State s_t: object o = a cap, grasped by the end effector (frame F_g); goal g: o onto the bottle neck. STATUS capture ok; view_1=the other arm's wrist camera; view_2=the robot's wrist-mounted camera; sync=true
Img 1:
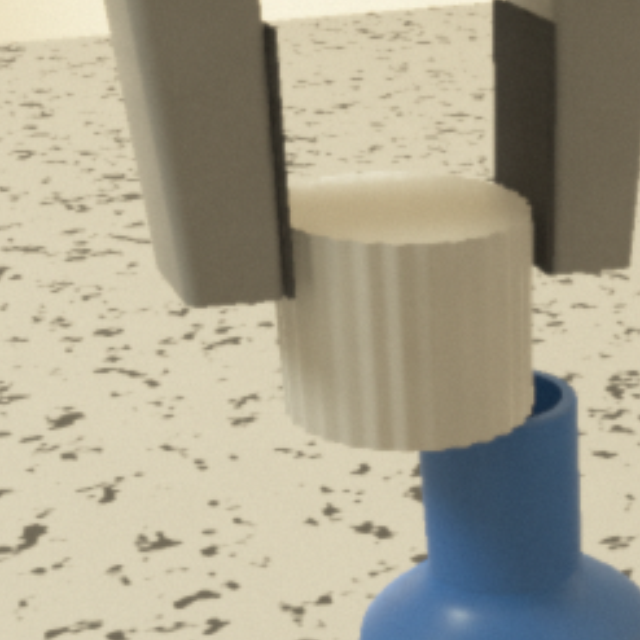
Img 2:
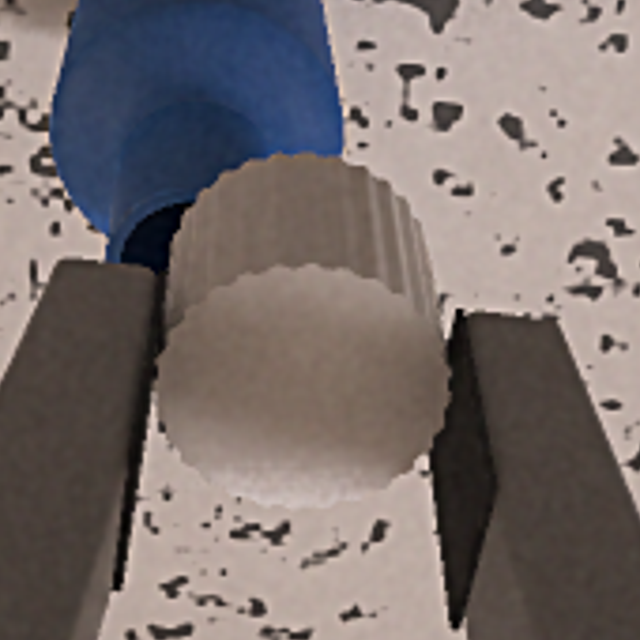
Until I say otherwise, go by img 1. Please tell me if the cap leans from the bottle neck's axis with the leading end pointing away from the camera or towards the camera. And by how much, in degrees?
towards, 0.7°

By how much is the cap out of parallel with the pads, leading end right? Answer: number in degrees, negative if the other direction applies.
0.8

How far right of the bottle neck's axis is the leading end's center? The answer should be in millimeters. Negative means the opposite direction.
-8.2

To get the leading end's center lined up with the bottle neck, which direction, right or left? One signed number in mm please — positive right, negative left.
8.2
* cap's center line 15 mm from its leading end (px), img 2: (301, 365)

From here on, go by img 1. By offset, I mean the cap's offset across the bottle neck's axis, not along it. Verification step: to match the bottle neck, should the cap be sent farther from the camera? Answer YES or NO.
YES

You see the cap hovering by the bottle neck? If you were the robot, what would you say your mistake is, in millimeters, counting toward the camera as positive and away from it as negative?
+4.8 mm
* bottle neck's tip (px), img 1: (496, 395)

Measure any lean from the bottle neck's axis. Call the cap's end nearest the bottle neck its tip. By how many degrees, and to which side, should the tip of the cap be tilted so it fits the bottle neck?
2.1° to the right

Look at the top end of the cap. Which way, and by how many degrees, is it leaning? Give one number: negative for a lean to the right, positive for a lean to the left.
-2.1°
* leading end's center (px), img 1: (410, 402)
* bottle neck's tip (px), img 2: (193, 265)
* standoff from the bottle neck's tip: 1.6 mm
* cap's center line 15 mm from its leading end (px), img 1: (402, 245)
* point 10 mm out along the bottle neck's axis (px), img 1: (490, 296)
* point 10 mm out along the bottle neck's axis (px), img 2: (191, 327)
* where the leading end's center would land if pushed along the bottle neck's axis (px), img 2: (298, 258)
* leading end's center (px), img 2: (299, 267)
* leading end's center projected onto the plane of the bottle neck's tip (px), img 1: (411, 418)
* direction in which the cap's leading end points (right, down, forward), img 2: [-0.01, -0.44, 0.90]
